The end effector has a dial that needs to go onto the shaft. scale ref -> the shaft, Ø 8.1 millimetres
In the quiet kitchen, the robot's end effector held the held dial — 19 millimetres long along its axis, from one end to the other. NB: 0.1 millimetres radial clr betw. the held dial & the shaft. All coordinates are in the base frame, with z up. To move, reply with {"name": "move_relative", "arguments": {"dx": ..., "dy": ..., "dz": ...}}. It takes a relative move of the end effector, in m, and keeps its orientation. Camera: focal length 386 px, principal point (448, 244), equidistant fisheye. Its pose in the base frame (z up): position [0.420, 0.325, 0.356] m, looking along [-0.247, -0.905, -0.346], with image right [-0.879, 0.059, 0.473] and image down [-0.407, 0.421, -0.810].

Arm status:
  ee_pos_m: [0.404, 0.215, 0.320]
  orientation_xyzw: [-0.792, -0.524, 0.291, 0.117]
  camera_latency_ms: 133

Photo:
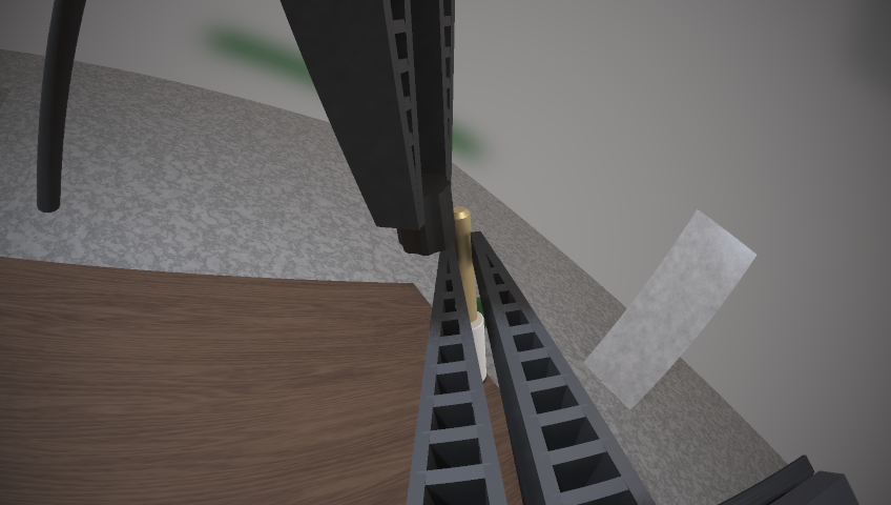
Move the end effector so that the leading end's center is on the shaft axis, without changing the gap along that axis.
{"name": "move_relative", "arguments": {"dx": -0.008, "dy": -0.018, "dz": 0.008}}
